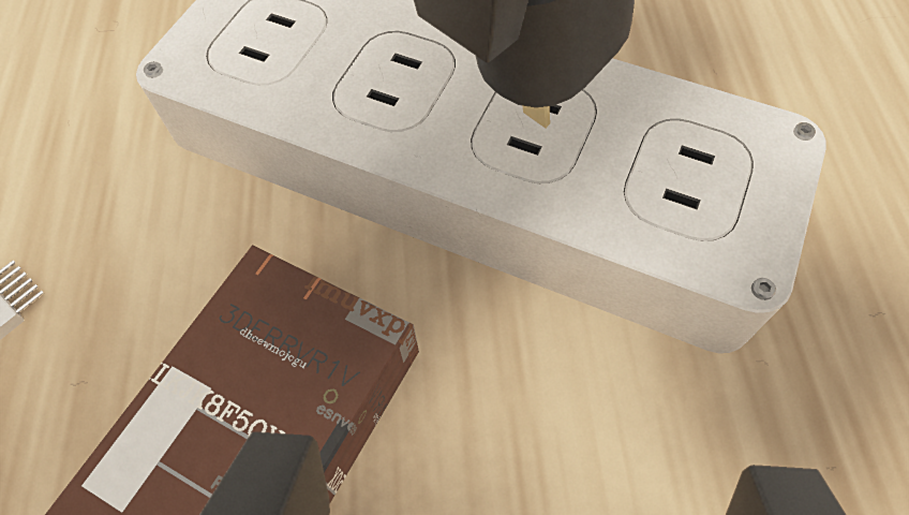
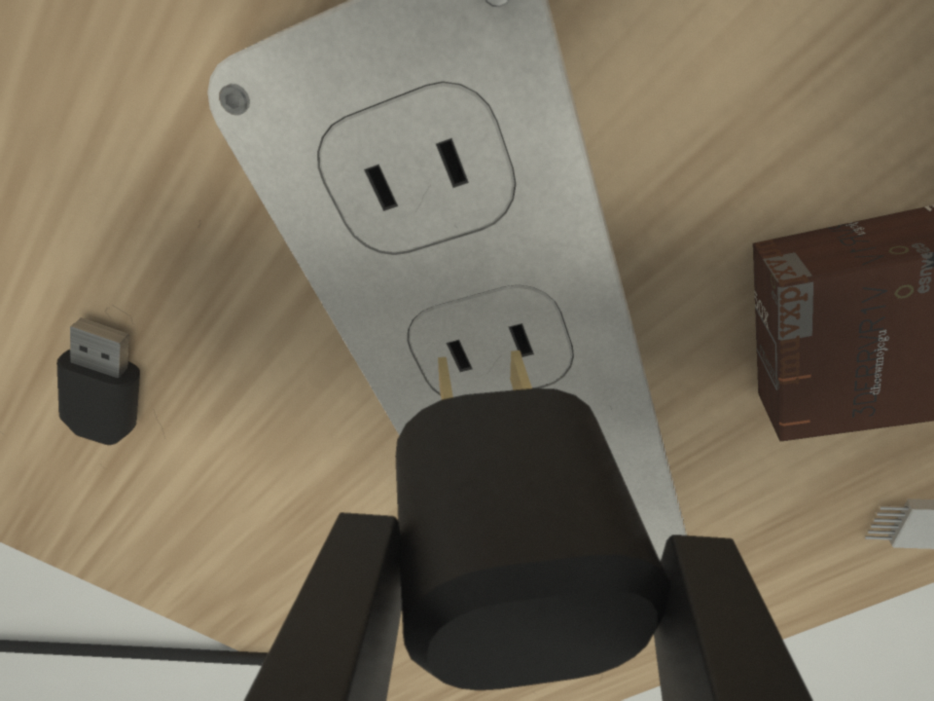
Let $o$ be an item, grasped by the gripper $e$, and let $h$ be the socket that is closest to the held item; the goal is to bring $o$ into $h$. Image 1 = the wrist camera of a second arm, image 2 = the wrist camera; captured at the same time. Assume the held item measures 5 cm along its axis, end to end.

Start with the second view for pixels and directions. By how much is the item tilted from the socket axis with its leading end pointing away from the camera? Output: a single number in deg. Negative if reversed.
2

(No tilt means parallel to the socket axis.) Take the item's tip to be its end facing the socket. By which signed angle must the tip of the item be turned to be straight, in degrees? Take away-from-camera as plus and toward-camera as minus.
-2°

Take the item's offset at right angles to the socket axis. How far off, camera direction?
4 mm too close to the camera.

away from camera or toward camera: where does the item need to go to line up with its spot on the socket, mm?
away from camera, 4 mm

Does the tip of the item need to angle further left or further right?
Further right

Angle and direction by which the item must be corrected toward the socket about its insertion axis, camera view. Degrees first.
20° counterclockwise

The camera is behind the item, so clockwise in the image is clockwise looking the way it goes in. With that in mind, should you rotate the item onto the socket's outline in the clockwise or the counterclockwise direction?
Rotate it in the counterclockwise direction.
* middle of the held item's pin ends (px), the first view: (556, 98)
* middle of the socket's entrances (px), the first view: (534, 125)
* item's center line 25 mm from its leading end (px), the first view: (552, 22)
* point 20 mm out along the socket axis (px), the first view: (542, 61)
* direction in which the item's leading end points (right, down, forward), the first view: [0.17, 0.32, 0.93]
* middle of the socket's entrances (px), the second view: (490, 348)
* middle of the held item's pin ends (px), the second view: (478, 367)
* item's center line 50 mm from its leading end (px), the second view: (543, 642)
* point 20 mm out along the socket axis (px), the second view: (482, 418)
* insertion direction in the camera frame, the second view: [0.09, -0.59, 0.80]
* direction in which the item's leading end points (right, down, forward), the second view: [-0.13, -0.58, 0.81]
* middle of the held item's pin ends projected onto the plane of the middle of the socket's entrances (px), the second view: (483, 332)
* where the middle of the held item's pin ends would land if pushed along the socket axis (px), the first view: (551, 130)
